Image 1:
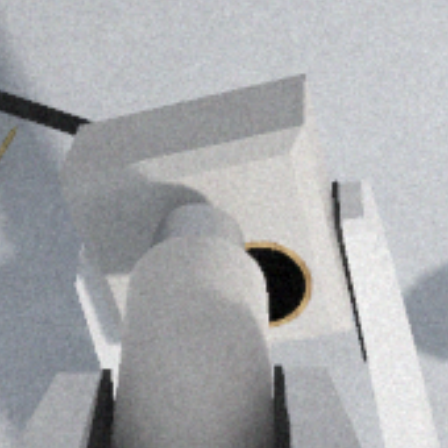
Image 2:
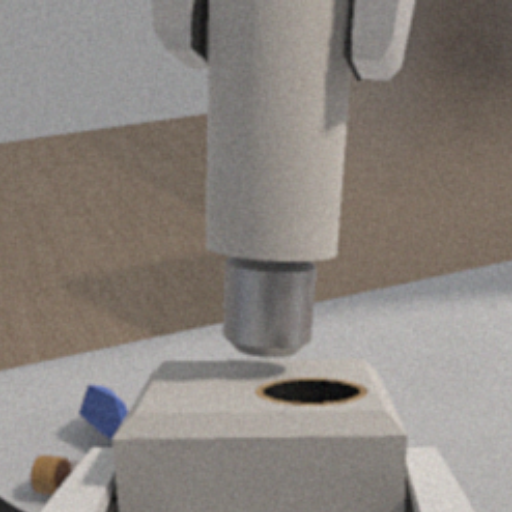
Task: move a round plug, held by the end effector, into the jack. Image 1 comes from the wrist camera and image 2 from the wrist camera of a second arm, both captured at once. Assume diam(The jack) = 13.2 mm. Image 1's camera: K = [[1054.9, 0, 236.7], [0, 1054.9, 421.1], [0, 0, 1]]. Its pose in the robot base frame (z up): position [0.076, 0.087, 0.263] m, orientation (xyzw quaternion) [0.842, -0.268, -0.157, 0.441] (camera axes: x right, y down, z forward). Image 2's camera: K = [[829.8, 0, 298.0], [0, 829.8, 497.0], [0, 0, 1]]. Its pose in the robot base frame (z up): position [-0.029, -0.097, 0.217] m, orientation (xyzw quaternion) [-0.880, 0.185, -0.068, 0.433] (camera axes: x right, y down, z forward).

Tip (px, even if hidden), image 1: (198, 237)
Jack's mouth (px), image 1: (261, 286)
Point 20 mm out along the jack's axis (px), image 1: (254, 366)
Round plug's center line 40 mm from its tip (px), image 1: (193, 428)
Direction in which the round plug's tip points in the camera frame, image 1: [-0.01, -0.66, 0.75]
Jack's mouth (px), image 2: (311, 391)
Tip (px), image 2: (266, 349)
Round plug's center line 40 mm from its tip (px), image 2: (281, 35)
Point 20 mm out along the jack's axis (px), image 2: (311, 234)
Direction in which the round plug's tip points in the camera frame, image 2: [-0.06, 0.91, 0.42]
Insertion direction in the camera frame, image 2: [0.00, 0.93, 0.37]
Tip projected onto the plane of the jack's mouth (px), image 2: (267, 371)
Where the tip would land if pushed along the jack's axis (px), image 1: (200, 225)
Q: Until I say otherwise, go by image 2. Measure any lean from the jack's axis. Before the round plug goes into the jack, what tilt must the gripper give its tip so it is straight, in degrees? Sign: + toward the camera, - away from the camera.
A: +3°
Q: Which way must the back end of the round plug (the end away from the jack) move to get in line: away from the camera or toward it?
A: Away from the camera
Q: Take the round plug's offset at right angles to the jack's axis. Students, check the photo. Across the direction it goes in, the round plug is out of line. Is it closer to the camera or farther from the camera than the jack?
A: Farther
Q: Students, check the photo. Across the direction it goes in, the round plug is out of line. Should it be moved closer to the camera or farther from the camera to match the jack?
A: Closer
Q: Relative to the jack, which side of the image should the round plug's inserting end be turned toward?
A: Right
